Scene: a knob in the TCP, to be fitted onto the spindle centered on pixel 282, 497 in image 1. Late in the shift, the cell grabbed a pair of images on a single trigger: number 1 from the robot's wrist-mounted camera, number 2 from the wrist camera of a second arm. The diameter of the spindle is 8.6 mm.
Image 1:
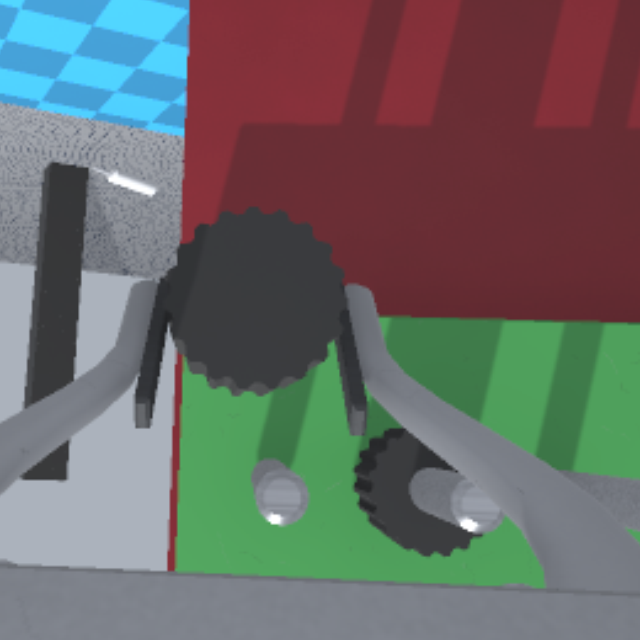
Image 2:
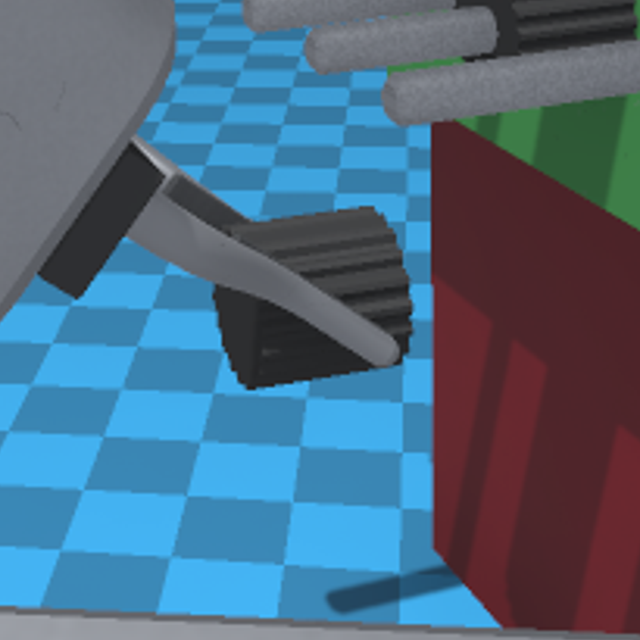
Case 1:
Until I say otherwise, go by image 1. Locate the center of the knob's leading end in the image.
[246, 319]
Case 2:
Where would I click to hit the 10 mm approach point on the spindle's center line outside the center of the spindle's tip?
[285, 502]
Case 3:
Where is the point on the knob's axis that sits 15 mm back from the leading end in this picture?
[251, 305]
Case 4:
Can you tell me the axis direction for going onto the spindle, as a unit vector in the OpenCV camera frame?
[0.05, 0.25, 0.97]
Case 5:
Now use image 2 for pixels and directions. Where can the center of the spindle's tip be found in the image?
[389, 100]
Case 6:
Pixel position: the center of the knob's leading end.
[380, 285]
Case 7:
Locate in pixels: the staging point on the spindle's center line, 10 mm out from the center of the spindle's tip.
[331, 108]
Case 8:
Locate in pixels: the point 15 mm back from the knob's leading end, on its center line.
[290, 298]
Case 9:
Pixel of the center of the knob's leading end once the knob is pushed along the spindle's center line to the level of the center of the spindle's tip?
[408, 280]
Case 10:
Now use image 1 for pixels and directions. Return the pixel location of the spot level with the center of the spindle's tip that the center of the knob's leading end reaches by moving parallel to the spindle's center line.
[246, 322]
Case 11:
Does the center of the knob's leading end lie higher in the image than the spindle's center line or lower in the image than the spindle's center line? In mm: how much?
28 mm higher
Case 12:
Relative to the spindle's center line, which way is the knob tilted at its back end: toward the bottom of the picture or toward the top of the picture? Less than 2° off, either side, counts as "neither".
neither
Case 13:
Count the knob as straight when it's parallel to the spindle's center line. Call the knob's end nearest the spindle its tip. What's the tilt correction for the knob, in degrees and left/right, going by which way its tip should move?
2° right
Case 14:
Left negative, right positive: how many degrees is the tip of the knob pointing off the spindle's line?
-2°
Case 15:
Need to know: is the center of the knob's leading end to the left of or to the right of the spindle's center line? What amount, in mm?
5 mm left
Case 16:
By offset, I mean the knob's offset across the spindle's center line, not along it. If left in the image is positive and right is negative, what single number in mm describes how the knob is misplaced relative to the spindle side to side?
+5 mm
